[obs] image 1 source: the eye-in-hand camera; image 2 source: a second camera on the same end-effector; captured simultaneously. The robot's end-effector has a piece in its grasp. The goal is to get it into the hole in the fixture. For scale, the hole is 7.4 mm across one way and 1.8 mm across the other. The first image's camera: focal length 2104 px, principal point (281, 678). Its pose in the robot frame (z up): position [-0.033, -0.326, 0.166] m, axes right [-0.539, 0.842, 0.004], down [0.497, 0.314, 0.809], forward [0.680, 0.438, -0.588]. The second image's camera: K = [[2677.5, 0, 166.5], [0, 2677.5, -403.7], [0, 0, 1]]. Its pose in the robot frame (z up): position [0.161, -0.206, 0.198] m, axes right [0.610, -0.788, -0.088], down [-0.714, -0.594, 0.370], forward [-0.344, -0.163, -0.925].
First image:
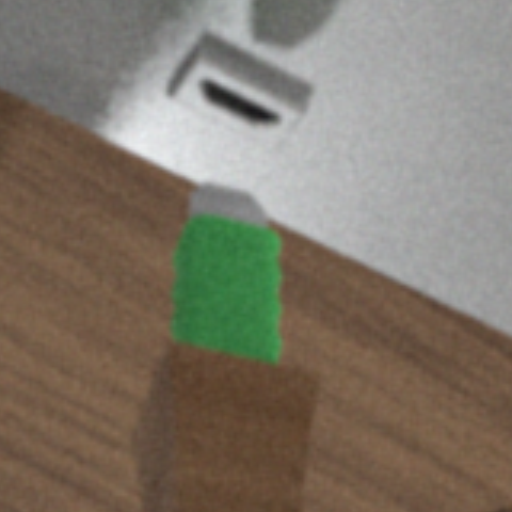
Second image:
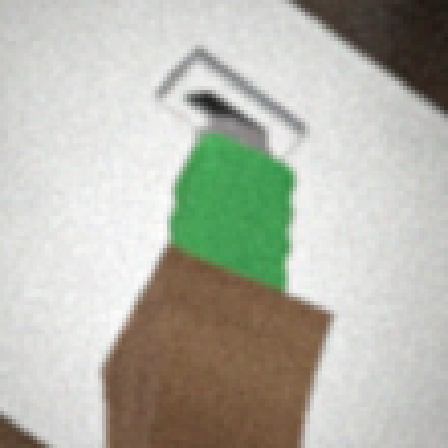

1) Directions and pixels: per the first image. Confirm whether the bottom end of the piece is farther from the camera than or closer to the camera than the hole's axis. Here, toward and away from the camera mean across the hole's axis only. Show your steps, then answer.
The first image: tip at (227, 189), hole at (237, 106)
The second image: tip at (241, 125), hole at (230, 119)
Let g be the gap along the axis, d the offset away from the first image's camera, and s the offset to the right in the first image
s ≈ -0.7 mm
In the first image it looks 6.8 mm out along the axis: 0.63 g + 0.78 d = 6.8
In the second image it looks 0.3 mm out along the axis: 0.54 g - 0.84 d - 0.02 s = 0.3
Solving: g = 6.2 mm, d = 3.7 mm
So: Farther

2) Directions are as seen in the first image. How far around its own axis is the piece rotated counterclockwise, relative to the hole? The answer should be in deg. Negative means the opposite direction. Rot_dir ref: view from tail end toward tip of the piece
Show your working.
Across its tip, its midline runs from (205, 184) to (249, 195)
Matched to the hole, that would run from (207, 179) to (246, 199)
So it's rolled about 15° counterclockwise
So: 15
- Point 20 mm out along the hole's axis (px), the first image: (235, 271)
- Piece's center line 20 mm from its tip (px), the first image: (224, 359)
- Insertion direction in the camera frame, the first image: [0.00, -0.81, 0.59]
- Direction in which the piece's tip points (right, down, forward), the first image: [-0.01, -0.80, 0.60]
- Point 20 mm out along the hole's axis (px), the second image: (211, 278)
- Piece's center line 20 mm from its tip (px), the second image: (222, 293)
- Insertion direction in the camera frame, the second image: [0.09, -0.37, 0.92]
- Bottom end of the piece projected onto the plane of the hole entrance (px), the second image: (246, 80)
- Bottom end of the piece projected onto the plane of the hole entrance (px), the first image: (228, 140)

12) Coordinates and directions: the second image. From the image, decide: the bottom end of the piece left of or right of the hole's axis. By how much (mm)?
0.9 mm right
